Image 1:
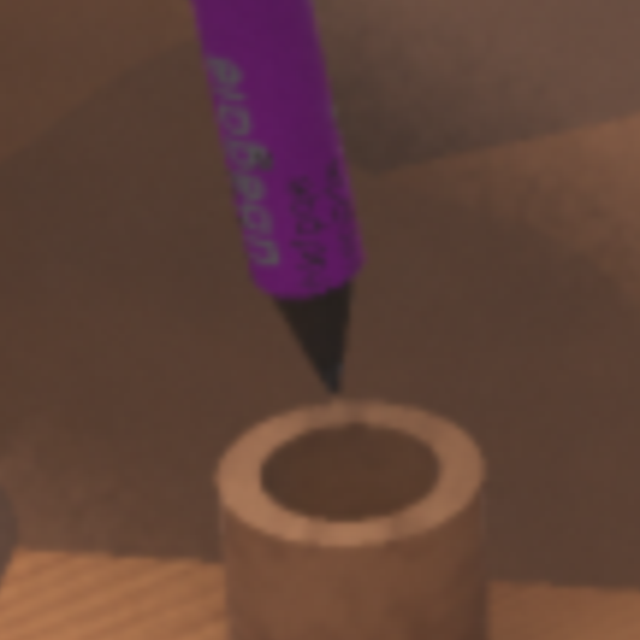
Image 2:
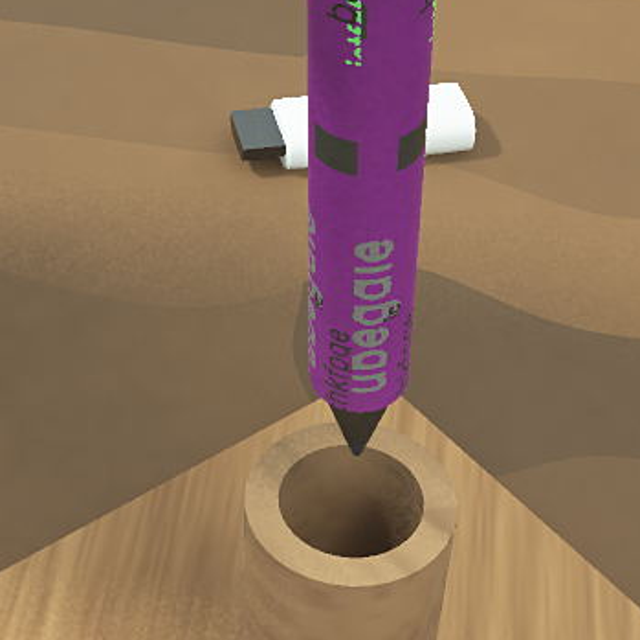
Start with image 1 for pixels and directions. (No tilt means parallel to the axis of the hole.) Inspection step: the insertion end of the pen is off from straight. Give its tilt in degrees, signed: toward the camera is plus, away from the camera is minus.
-2°
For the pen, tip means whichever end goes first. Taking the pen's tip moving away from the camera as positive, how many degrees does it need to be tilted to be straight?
-2°
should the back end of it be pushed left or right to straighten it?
right
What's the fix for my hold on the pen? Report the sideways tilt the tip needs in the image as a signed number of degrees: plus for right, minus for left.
-7°
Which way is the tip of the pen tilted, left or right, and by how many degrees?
Right, 7 degrees
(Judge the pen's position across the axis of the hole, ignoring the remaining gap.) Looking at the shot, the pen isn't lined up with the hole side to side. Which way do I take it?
Right
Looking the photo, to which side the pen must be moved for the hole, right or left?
Right
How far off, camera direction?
0.9 mm too close to the camera.
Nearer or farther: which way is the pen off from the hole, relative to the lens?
Nearer
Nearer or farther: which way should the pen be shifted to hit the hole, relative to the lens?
Farther
